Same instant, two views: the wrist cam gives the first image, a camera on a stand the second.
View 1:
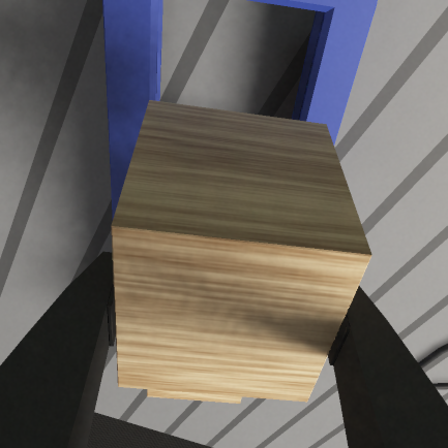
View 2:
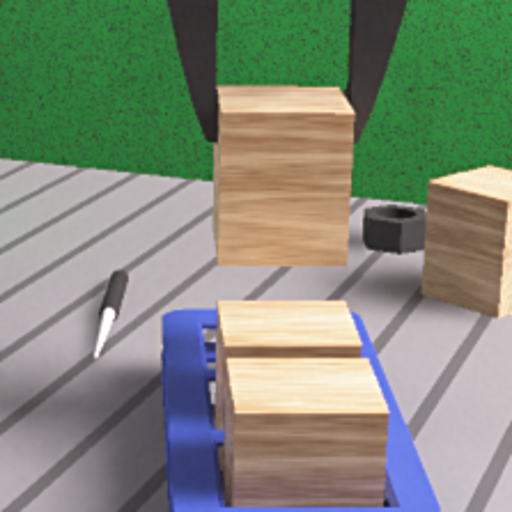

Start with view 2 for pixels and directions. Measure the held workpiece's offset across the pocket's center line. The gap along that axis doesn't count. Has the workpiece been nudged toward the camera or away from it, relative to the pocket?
Toward it
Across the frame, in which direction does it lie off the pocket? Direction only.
right
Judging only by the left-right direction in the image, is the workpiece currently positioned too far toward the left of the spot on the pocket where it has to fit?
No
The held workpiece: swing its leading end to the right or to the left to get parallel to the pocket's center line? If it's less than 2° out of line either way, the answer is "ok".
ok
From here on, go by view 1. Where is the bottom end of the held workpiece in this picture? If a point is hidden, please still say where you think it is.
(227, 190)
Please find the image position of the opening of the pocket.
(232, 88)
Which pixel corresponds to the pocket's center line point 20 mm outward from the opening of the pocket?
(232, 113)
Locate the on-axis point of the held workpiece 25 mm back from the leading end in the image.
(227, 242)
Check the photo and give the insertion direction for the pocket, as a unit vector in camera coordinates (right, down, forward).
[0.00, -0.70, 0.71]
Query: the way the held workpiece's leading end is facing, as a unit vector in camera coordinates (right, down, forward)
[0.00, -0.70, 0.71]
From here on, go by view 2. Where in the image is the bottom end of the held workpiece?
(277, 248)
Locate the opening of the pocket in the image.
(270, 342)
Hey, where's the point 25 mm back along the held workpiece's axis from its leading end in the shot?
(279, 182)
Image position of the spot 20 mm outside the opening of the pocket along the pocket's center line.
(271, 293)
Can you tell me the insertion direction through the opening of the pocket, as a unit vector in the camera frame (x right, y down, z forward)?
[-0.01, 0.94, 0.34]
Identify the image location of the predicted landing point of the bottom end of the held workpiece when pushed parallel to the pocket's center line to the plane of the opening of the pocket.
(273, 354)
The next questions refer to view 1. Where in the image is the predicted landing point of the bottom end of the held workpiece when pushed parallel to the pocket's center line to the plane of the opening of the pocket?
(227, 128)
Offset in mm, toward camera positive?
-13 mm
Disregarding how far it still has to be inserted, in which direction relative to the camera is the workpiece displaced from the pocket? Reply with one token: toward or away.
away
